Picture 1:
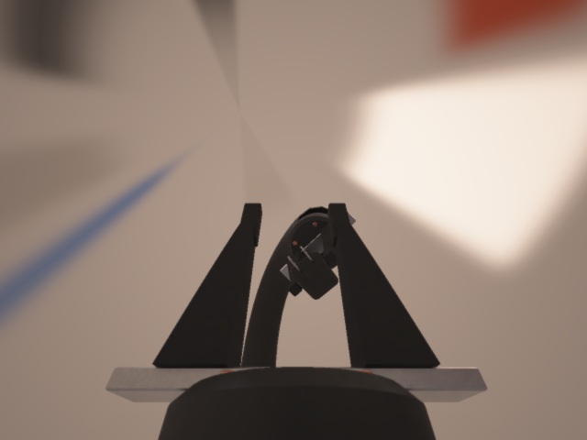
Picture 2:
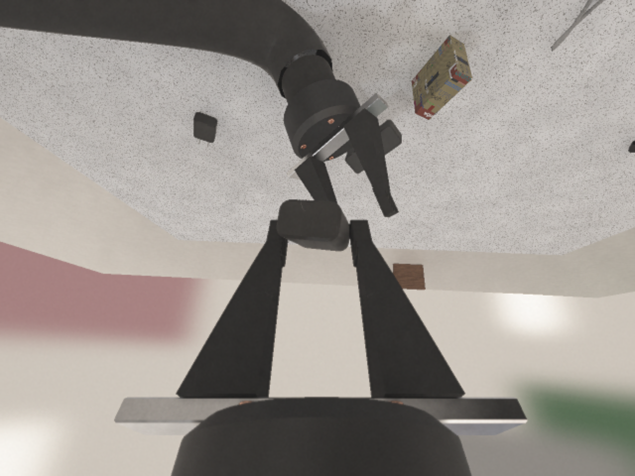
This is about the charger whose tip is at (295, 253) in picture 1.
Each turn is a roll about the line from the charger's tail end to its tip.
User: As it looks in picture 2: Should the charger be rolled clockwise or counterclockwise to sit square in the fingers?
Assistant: Counterclockwise

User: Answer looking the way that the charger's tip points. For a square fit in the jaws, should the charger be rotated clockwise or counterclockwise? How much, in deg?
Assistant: Counterclockwise, 8 degrees
